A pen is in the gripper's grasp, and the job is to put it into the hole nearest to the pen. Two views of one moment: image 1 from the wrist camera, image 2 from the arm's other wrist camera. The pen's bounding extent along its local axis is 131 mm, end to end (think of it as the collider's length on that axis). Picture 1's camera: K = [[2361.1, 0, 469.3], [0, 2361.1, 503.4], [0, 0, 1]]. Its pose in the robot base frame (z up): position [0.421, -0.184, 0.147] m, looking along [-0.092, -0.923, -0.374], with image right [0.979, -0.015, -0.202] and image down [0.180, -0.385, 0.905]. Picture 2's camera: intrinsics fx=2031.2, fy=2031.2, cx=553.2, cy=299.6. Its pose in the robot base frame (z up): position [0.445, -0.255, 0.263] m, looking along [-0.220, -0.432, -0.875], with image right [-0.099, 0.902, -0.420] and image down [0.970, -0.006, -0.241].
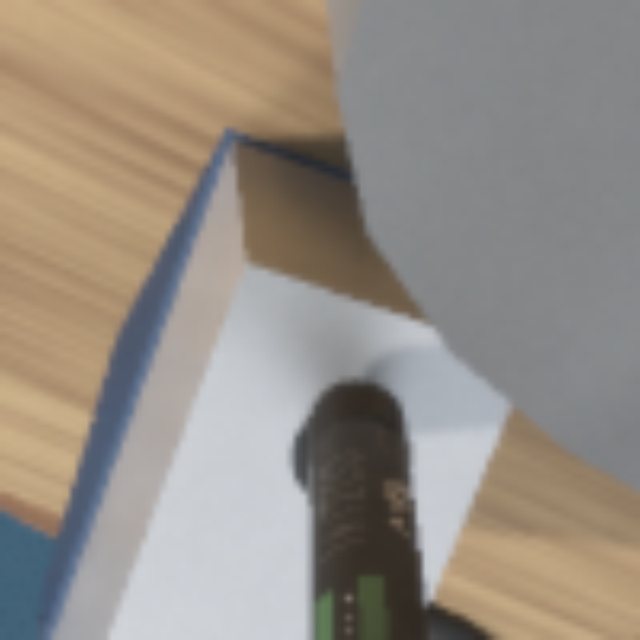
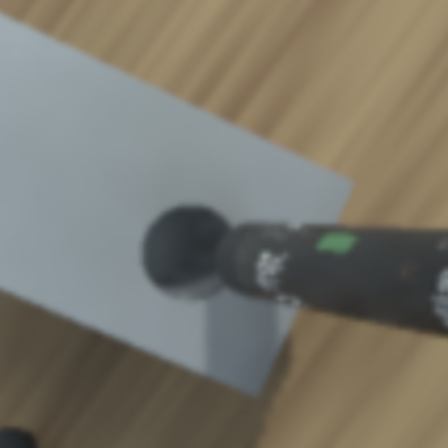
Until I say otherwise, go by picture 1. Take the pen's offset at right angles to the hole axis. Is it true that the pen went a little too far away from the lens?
No
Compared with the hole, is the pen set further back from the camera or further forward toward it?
Further forward
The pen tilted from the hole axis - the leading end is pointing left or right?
right
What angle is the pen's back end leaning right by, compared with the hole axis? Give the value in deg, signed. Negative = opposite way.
-3
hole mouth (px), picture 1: (352, 456)
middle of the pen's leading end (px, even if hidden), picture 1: (356, 421)
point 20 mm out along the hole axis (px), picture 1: (367, 525)
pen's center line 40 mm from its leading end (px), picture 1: (366, 574)
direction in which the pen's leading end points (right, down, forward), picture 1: [-0.07, -0.36, 0.93]
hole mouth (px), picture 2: (190, 253)
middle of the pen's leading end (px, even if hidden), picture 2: (251, 259)
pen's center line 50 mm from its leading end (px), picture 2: (350, 271)
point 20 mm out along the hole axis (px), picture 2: (220, 265)
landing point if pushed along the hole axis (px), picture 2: (239, 255)
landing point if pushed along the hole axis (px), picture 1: (351, 398)
